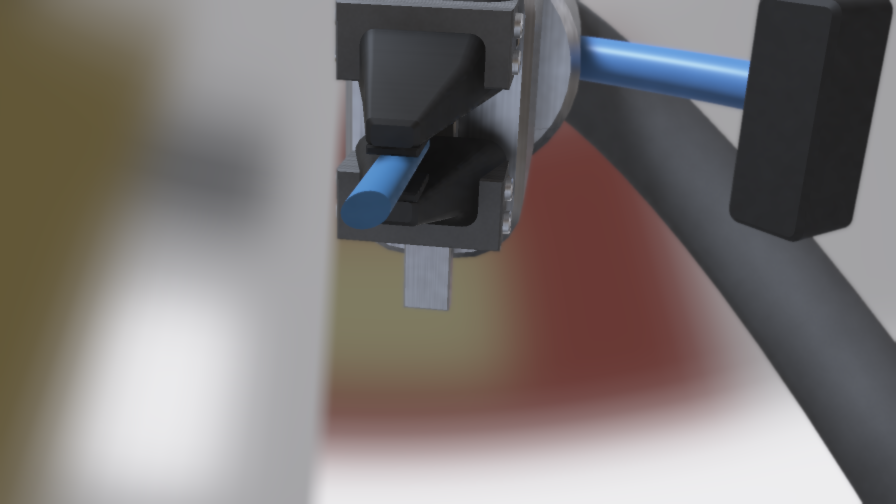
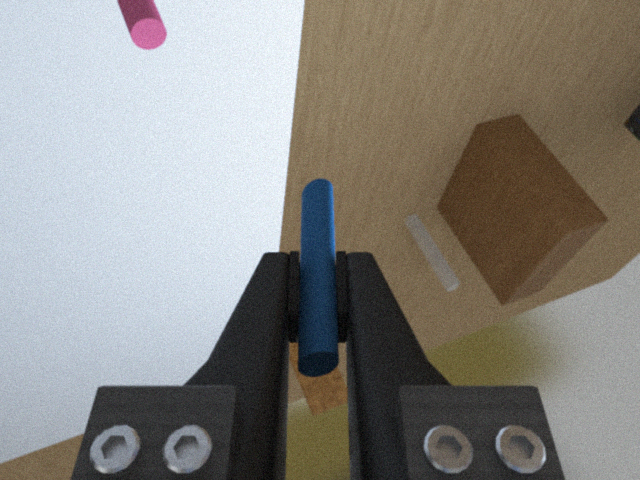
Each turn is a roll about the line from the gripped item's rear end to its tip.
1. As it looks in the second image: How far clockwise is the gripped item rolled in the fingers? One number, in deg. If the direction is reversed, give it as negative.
24
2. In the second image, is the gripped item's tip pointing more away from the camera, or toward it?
away
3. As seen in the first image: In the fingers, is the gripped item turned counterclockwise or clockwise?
counterclockwise
